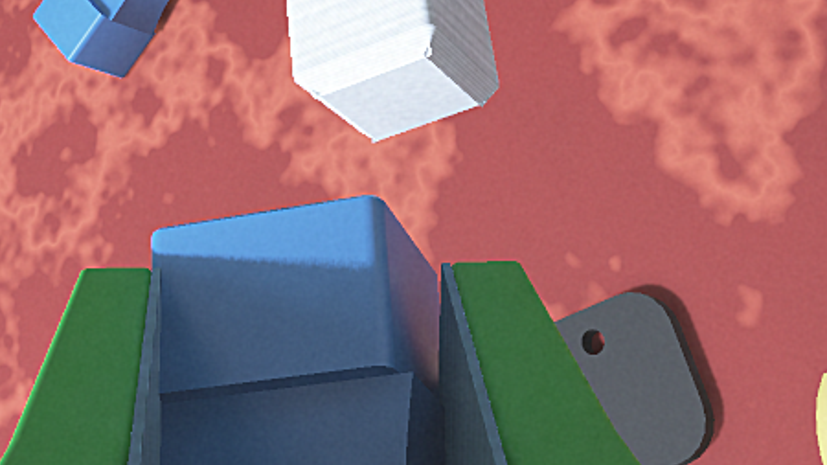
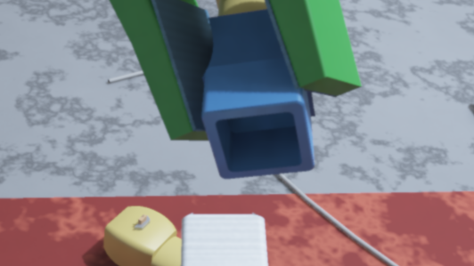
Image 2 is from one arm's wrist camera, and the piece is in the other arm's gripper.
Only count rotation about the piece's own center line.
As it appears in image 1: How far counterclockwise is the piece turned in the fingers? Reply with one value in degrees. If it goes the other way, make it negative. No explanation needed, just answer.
+20
